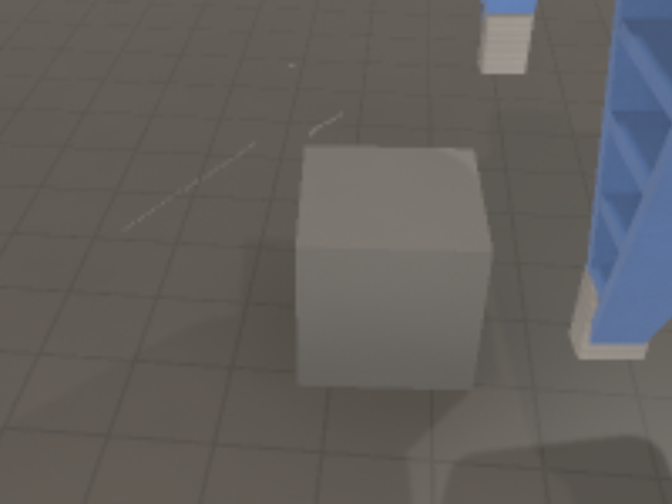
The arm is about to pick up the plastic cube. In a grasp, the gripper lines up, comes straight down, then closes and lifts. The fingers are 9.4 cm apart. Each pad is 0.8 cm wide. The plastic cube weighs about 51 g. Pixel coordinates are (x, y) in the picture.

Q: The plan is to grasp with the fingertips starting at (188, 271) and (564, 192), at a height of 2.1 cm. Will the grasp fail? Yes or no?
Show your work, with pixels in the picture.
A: Way in: clear.
The fingers overlap it by 1.7 cm from their tips.
Width at the pads: 4.2 cm
Once gripped, the pads press on it about 10° from head-on.
Weight: about 51 g
Center of mass: (386, 265), 1.2 cm horizontally from the middle of where it's gripped
The pads can hold that.
Answer: No
